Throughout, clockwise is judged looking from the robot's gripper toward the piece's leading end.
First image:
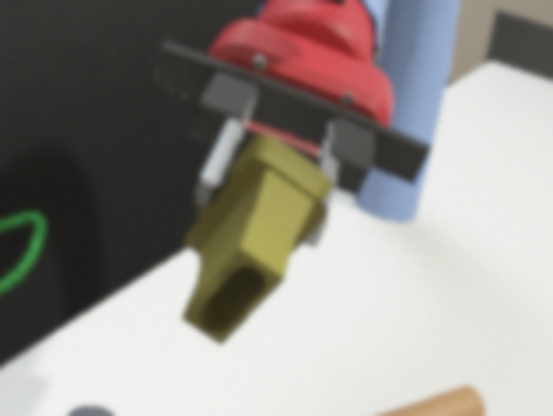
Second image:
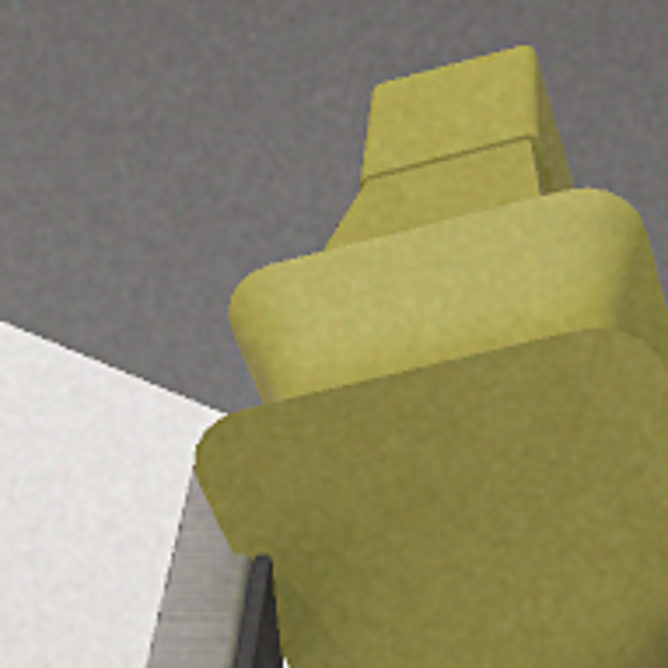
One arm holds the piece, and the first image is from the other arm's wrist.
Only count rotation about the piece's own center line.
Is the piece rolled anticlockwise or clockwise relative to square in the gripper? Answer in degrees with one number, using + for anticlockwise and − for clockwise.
16
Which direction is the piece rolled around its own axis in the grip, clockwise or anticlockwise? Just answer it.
Anticlockwise
